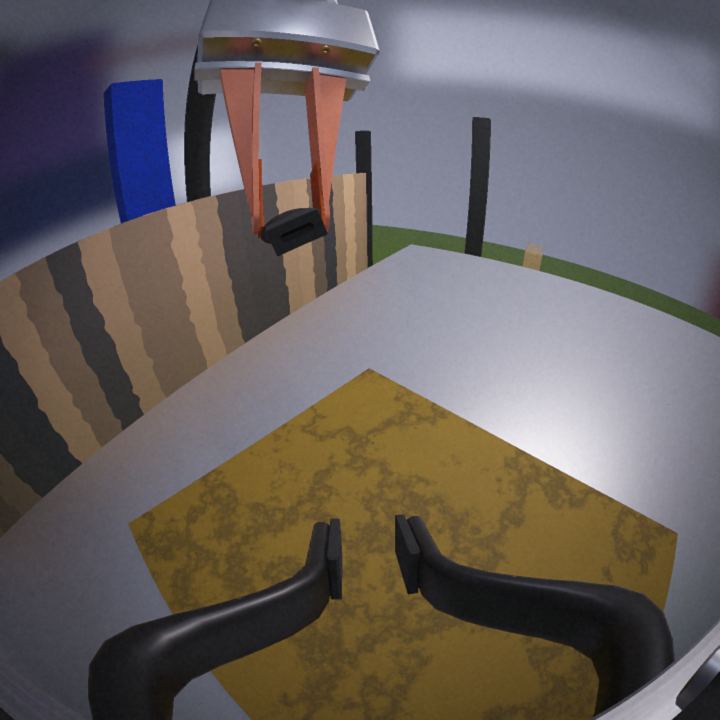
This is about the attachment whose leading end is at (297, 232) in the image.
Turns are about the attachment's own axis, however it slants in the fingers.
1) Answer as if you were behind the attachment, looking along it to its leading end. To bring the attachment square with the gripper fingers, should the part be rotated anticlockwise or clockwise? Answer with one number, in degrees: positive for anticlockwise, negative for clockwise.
+24
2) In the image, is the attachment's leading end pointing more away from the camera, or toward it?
Toward
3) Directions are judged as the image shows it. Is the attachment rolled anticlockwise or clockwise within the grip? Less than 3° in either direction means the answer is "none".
Anticlockwise
